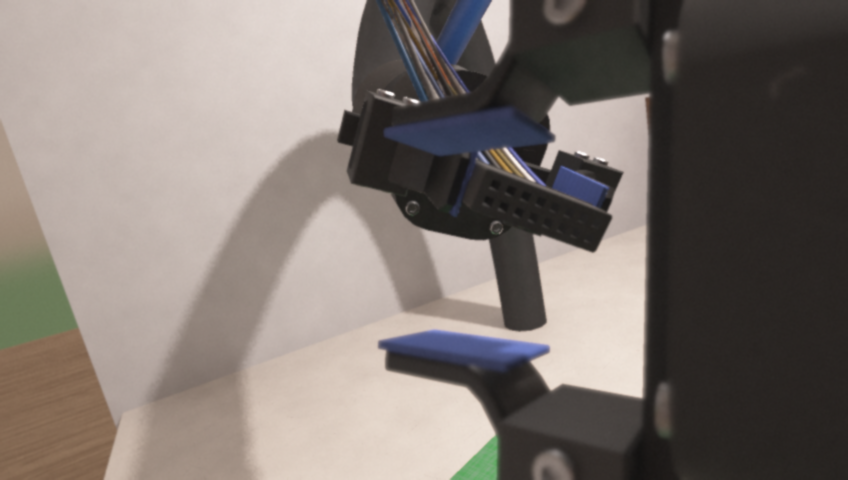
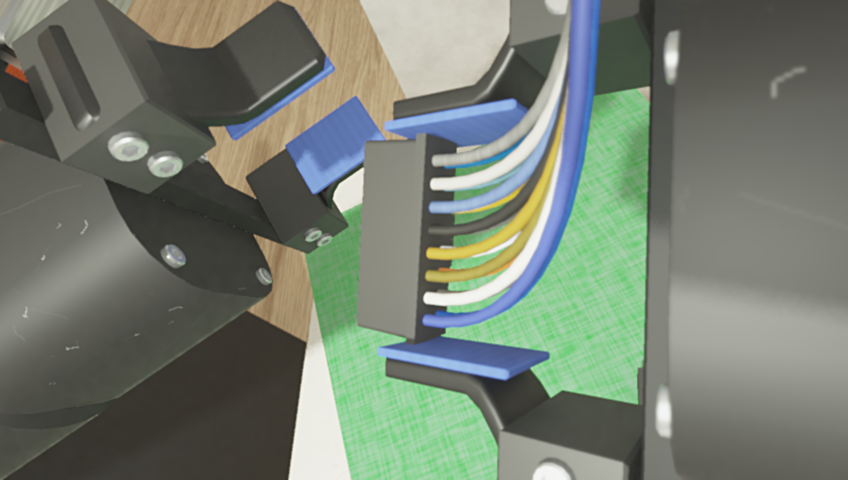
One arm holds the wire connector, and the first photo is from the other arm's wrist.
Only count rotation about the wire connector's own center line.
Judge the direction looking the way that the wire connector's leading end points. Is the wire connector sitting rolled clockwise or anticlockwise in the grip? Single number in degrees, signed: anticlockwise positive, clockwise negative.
5
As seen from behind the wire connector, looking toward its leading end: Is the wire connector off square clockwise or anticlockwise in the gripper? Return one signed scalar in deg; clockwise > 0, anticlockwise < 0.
-5
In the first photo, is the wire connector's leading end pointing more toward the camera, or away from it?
toward
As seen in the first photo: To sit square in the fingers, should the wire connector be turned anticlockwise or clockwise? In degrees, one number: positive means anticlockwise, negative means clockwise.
5
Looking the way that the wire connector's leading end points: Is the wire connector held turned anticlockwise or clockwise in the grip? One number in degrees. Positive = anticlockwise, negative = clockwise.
5
